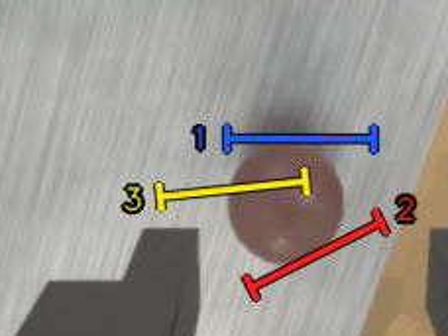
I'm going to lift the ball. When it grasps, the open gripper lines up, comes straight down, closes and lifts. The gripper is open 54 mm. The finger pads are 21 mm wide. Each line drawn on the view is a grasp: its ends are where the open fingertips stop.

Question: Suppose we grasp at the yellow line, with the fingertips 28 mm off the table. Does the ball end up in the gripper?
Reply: No.
